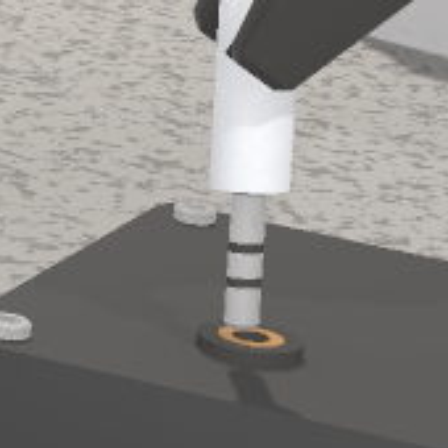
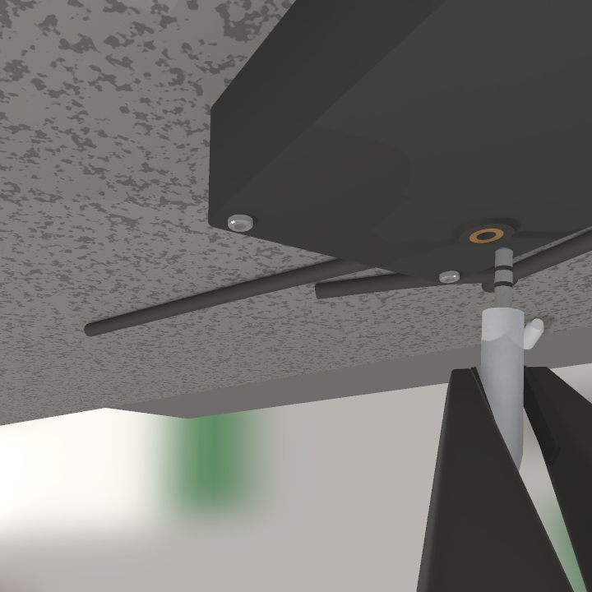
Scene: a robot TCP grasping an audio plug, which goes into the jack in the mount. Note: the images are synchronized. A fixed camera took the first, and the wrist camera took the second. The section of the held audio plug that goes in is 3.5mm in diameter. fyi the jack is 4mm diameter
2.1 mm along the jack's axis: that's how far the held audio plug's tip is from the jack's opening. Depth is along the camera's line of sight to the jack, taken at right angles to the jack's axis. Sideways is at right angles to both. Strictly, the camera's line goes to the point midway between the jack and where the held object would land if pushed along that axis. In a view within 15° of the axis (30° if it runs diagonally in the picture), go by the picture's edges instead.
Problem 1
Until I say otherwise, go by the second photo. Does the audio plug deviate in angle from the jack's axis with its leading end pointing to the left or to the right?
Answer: right
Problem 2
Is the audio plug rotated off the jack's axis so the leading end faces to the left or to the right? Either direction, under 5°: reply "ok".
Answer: right
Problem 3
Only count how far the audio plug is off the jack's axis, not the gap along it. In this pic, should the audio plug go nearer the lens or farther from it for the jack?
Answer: Nearer
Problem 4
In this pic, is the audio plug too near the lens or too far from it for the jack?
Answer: Too far
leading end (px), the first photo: [241, 327]
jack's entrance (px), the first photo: [251, 336]
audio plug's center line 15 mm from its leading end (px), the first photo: [250, 178]
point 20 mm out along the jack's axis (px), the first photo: [281, 145]
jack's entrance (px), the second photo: [486, 235]
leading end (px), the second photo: [504, 249]
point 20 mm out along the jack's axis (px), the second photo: [500, 327]
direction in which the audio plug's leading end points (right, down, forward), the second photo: [0.12, -0.95, 0.28]
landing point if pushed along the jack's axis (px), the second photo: [502, 240]
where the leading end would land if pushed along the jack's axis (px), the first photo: [238, 348]
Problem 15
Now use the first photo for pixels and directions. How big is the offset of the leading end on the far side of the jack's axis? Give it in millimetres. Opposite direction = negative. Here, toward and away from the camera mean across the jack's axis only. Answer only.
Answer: -4.9
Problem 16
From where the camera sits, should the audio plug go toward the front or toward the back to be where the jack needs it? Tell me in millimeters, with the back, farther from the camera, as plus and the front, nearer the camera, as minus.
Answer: +4.9 mm
